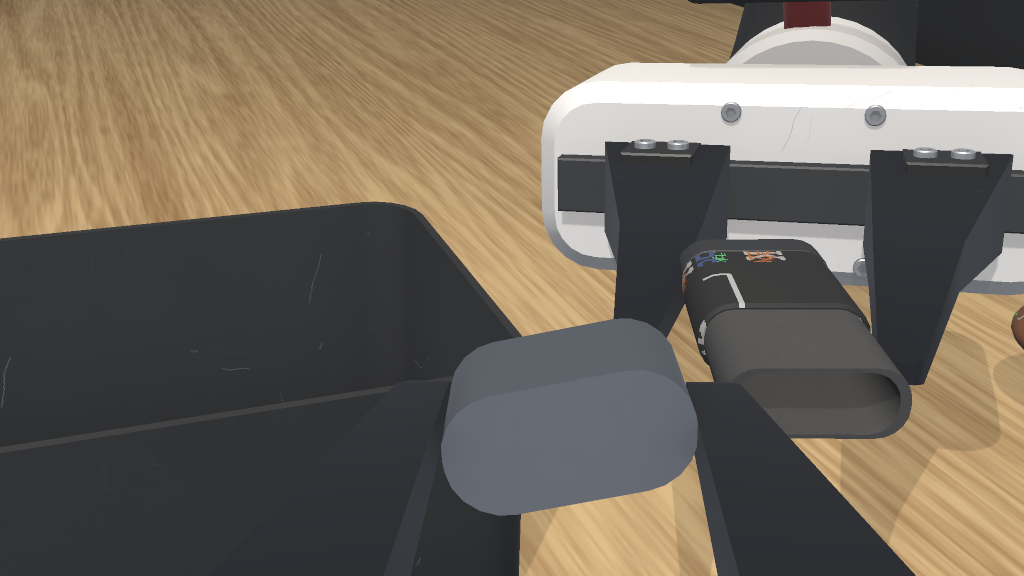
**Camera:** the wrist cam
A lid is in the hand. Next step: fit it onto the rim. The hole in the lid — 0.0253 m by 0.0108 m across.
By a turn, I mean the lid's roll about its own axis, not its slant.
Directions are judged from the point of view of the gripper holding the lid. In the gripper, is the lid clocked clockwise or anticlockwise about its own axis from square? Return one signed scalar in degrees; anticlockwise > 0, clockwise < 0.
+11
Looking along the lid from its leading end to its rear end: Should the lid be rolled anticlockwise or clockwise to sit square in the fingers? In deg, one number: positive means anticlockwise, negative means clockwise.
+11
